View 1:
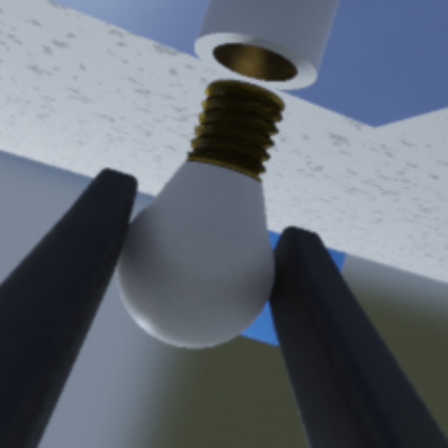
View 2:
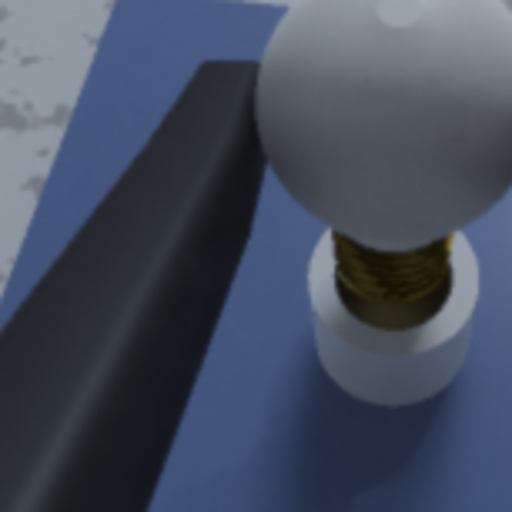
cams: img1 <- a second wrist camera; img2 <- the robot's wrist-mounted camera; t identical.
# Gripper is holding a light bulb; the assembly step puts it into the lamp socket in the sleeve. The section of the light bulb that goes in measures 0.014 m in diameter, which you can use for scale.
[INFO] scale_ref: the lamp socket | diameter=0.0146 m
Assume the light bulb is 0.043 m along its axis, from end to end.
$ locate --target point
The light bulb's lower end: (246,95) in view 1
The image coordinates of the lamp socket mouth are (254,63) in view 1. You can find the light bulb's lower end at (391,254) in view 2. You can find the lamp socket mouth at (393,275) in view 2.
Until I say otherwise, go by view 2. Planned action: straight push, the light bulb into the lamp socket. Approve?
Yes. It's lined up and straight, so guide it straight in.
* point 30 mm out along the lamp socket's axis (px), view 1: (202,236)
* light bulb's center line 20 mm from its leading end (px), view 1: (212,210)
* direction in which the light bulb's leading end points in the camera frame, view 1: [0.29, -0.96, -0.01]
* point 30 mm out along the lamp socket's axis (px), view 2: (398,137)
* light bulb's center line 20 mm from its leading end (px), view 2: (394,162)
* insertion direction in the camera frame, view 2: [0.05, 0.52, 0.85]
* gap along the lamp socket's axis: 5.3 mm
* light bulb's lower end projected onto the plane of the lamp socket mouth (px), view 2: (391,274)
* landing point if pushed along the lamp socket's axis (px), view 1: (255,64)
